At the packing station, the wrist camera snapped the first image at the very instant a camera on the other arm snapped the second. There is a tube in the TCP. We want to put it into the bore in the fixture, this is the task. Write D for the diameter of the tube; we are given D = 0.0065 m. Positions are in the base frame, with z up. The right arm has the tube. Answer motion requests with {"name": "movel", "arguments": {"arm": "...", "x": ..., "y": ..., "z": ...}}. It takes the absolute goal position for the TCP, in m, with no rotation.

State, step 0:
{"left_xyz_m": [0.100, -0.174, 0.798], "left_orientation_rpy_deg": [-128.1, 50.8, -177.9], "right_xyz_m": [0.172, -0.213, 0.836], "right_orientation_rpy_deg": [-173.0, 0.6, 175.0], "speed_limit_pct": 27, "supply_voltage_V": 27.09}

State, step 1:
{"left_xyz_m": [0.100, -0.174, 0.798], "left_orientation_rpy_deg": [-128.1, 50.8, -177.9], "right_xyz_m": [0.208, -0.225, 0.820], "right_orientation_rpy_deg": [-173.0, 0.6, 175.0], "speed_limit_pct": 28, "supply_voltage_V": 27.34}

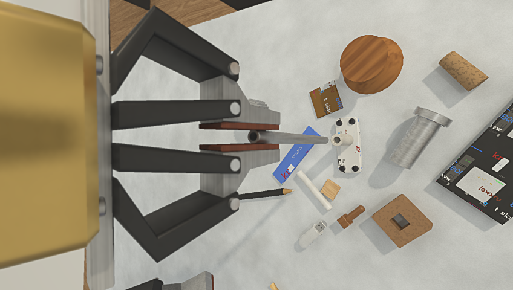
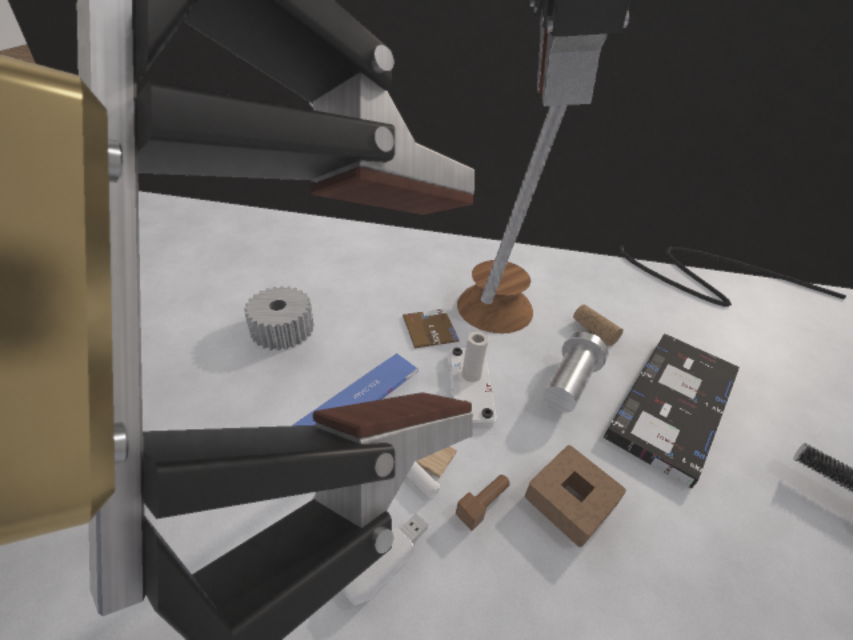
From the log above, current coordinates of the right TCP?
[0.208, -0.225, 0.820]

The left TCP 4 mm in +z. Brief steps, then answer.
Now at [0.100, -0.174, 0.798]
Move by [0.000, 0.000, 0.004]
x: 0.100 + 0.000 = 0.100
y: -0.174 + 0.000 = -0.174
z: 0.798 + 0.004 = 0.802
Final answer: {"name": "movel", "arguments": {"arm": "left", "x": 0.100, "y": -0.174, "z": 0.802}}

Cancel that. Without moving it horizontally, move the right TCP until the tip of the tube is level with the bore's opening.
{"name": "movel", "arguments": {"arm": "right", "x": 0.208, "y": -0.225, "z": 0.791}}

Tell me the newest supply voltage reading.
27.34 V
